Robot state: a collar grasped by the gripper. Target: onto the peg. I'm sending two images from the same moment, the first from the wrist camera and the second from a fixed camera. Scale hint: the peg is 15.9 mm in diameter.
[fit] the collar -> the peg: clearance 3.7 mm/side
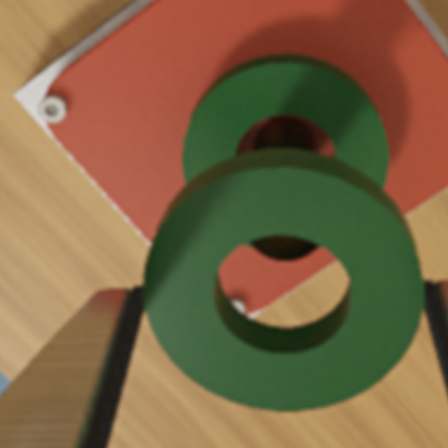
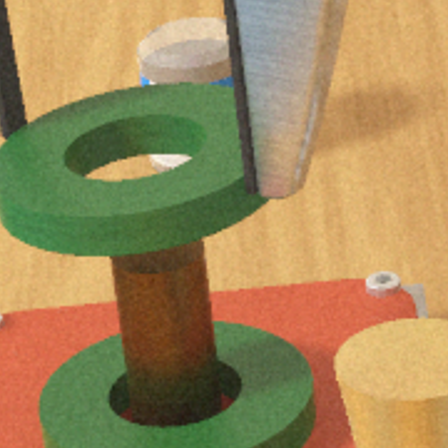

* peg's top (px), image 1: x=285, y=226
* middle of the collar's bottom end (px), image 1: x=283, y=270
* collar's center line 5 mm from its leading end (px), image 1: x=282, y=288
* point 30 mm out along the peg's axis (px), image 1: x=286, y=330
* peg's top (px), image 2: x=157, y=250
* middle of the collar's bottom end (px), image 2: x=141, y=186
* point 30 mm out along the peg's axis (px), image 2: x=135, y=83
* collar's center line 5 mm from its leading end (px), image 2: x=136, y=158
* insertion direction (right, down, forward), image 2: [0.13, 0.80, 0.59]
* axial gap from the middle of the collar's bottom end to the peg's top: 12.4 mm
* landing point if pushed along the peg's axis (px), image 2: x=150, y=253
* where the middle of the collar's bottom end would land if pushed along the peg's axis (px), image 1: x=283, y=232
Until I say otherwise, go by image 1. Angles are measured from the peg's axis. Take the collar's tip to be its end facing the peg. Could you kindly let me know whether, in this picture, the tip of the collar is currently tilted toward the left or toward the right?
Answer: The tip is tilted toward the right.
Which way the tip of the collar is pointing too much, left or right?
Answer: It points too much to the right.
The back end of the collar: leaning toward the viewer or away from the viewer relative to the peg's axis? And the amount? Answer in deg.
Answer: away, 0.8 degrees
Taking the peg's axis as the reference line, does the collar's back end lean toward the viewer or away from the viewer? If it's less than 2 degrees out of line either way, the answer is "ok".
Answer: ok
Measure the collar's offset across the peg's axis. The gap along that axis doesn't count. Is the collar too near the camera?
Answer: No
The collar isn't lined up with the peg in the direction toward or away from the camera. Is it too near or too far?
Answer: Too far
